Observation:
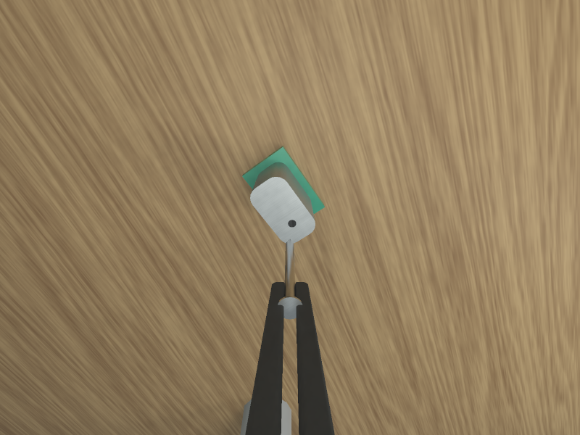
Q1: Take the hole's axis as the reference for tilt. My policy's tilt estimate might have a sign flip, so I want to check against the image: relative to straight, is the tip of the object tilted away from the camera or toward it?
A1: The tip is tilted away from the camera.

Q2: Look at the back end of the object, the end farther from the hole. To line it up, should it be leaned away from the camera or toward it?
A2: Away

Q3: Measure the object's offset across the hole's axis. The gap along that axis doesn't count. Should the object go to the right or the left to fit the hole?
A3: It should go to the right.

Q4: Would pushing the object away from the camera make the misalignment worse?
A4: Yes

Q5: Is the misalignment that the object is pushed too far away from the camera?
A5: Yes
